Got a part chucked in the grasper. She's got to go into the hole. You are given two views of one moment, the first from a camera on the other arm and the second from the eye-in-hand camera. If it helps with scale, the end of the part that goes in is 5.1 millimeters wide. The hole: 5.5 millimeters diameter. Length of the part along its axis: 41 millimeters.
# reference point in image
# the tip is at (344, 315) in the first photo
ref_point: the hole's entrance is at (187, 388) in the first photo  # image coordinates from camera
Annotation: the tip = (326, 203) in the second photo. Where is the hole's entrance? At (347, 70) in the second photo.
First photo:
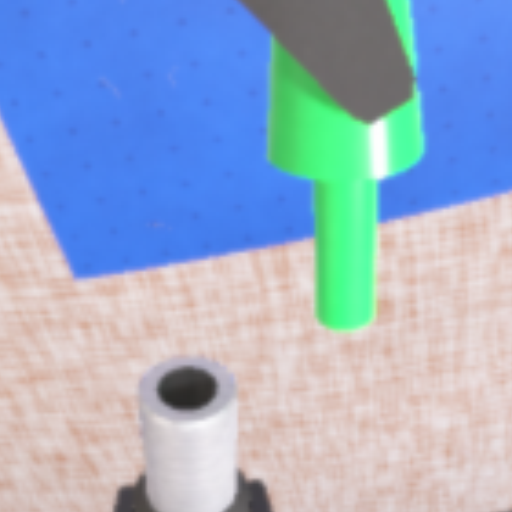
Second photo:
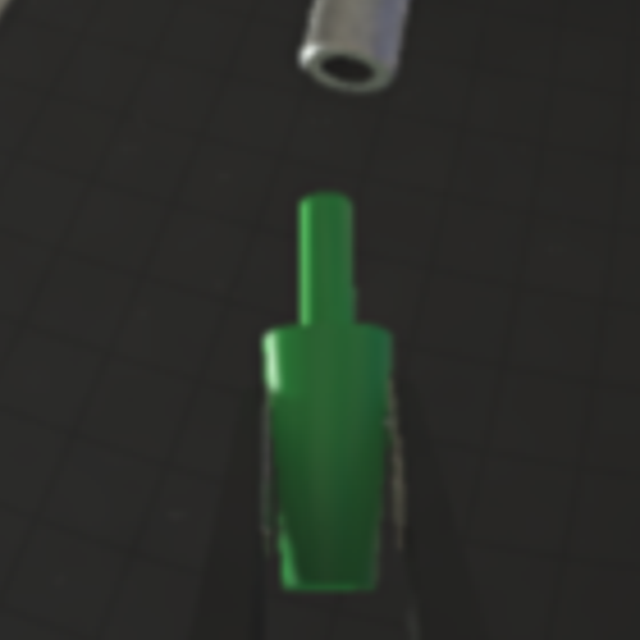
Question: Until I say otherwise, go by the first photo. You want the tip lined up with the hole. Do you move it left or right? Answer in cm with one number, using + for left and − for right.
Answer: 1.36
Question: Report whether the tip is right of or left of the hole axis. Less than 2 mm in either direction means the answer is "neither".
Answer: right
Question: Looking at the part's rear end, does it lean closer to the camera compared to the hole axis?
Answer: no
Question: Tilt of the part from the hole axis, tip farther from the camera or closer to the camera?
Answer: closer
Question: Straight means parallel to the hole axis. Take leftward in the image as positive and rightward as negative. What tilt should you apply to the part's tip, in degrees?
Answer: 3°
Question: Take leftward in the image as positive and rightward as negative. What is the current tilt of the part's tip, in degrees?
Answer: -3°
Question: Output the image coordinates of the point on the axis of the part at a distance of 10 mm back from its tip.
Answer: (344, 211)
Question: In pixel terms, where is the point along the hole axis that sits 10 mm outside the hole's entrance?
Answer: (184, 311)
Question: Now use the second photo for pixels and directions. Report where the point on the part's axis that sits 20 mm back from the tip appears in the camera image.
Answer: (329, 384)
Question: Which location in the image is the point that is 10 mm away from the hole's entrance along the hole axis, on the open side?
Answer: (328, 160)
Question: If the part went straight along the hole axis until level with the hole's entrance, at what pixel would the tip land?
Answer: (342, 128)
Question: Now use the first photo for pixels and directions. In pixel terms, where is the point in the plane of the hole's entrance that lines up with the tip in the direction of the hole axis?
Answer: (336, 385)
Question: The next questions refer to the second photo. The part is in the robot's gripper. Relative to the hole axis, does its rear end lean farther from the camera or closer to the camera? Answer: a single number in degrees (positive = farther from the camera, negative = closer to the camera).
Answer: -3
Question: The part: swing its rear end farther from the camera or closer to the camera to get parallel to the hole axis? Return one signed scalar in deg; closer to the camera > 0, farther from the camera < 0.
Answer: -3
